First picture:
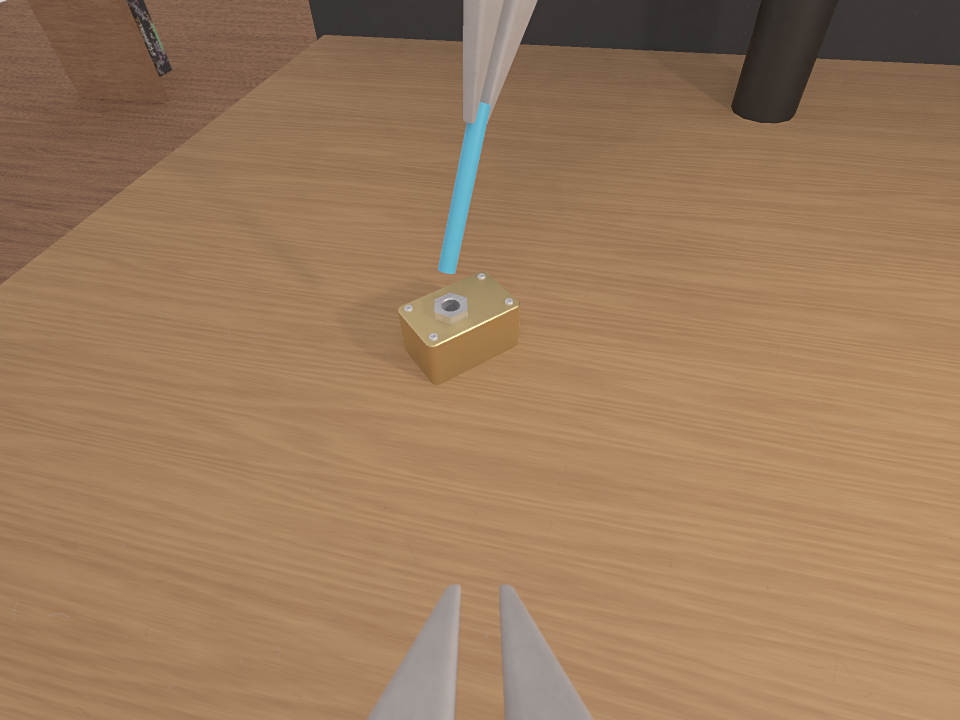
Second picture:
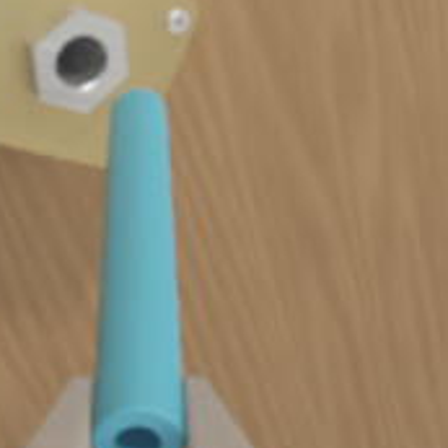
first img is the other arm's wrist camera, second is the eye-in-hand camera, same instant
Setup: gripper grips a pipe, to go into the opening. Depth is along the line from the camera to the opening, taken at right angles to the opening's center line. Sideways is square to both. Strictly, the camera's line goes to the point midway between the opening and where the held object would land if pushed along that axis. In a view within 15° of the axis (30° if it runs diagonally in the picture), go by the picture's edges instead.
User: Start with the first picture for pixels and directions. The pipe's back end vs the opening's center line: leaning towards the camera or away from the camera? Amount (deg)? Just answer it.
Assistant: 22° away

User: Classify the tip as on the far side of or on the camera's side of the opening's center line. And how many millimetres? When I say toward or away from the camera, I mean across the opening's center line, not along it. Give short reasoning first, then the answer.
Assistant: The first picture: tip at (446, 270), opening at (450, 304)
The second picture: tip at (137, 114), opening at (81, 62)
Let g be the gap along the axis, d the offset away from the first picture's camera, and s the offset to the right in the first picture
s ≈ -0.6 mm
In the first picture it looks 17.7 mm out along the axis: 0.75 g + 0.66 d = 17.7
In the second picture it looks 0.7 mm across the axis (down is positive): 0.99 d - 0.14 s = 0.7
Solving: g = 23.1 mm, d = 0.6 mm
Answer: 0.6 mm to the far side
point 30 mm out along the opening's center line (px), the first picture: (446, 260)
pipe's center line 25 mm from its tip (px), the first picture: (456, 223)
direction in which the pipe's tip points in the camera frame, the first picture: [-0.22, 0.89, 0.40]
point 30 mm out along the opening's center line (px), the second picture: (158, 125)
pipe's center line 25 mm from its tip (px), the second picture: (137, 184)
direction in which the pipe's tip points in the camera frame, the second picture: [0.00, -0.27, 0.96]
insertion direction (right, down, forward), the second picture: [-0.45, -0.26, 0.85]
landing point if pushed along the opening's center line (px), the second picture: (81, 67)
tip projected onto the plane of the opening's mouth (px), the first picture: (449, 304)
